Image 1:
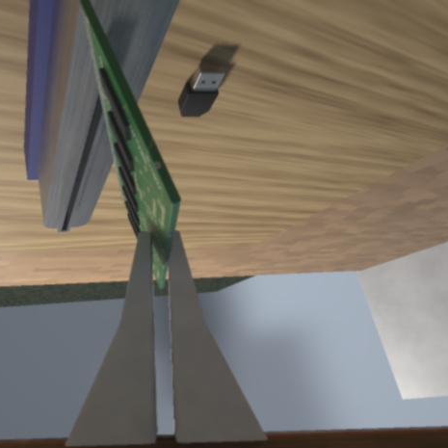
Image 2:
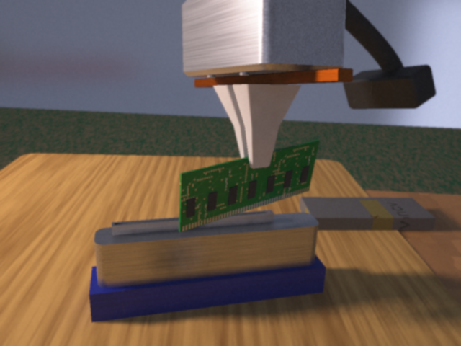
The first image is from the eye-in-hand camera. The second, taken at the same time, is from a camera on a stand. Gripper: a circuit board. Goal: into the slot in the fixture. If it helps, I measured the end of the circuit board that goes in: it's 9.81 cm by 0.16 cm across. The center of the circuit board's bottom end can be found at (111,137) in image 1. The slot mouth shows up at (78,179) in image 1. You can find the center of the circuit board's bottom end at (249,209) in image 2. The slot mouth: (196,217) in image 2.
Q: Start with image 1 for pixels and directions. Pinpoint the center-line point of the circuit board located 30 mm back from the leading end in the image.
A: (152,231)
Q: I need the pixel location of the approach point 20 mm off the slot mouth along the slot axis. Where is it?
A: (86,231)
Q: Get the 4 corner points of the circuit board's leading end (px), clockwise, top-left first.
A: (81,11), (90,8), (124,193), (120,195)
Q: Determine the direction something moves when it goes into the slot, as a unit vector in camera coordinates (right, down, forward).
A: [-0.20, -0.93, 0.32]
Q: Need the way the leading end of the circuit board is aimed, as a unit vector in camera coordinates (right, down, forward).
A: [-0.39, -0.89, 0.24]
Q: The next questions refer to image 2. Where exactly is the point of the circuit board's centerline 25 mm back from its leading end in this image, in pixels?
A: (253,176)
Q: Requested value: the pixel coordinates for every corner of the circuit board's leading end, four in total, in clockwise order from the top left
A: (182,229), (304,190), (306,192), (183,231)
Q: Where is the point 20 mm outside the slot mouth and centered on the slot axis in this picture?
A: (196,188)
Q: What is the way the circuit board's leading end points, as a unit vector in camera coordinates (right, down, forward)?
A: [-0.09, 0.85, 0.52]
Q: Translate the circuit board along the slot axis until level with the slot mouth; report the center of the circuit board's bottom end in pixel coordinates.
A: (249,216)
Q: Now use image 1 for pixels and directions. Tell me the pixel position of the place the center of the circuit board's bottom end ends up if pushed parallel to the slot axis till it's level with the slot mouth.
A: (108,122)
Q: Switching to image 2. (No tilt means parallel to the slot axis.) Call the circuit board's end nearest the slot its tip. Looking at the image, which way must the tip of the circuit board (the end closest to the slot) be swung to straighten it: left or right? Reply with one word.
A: right
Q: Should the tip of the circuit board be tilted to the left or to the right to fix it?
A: The tip should be tilted to the right.
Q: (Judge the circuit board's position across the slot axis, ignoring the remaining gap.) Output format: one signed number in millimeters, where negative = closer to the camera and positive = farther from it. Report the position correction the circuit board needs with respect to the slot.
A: -4
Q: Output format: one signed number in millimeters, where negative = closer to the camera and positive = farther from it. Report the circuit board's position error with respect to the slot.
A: 4
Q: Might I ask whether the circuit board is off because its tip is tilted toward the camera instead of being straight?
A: No
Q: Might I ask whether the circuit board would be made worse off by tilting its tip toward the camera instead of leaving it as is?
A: No
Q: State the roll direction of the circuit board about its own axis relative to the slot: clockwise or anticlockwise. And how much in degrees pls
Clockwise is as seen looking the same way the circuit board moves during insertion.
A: Anticlockwise, 19°
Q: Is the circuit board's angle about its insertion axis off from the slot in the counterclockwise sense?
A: Yes.
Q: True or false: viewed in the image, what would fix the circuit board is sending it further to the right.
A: False
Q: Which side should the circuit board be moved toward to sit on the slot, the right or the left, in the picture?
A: left
